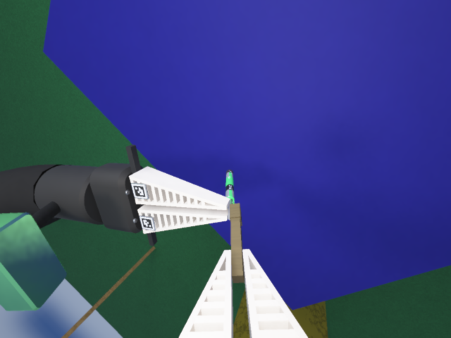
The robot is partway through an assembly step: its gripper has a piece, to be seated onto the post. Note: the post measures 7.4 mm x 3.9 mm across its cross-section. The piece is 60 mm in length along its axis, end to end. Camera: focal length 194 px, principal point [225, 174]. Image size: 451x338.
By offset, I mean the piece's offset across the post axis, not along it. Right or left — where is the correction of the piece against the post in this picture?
Left
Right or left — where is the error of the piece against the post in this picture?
Right
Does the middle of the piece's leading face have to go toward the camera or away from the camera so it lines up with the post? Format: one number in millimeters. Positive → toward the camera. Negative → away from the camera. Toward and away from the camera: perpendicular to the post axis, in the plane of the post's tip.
-10.7
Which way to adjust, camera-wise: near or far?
Far.
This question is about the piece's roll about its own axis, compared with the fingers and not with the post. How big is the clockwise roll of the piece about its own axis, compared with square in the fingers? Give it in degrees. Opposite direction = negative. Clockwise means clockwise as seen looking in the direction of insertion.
-5
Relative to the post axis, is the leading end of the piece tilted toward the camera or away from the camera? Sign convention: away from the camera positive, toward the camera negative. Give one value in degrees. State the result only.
-16
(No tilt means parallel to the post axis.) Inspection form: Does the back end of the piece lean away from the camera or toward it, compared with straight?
The back end leans 16° away from the camera.
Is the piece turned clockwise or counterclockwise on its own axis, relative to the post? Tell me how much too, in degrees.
counterclockwise, 6°
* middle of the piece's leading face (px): [235, 208]
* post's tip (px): [230, 216]
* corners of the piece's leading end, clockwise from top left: [229, 203], [239, 202], [241, 212], [231, 213]
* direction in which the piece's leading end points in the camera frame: [0.01, -0.62, 0.79]
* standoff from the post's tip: 2.8 mm
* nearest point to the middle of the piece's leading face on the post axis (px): [230, 218]
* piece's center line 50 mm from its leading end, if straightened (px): [237, 250]
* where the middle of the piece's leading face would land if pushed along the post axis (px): [235, 206]
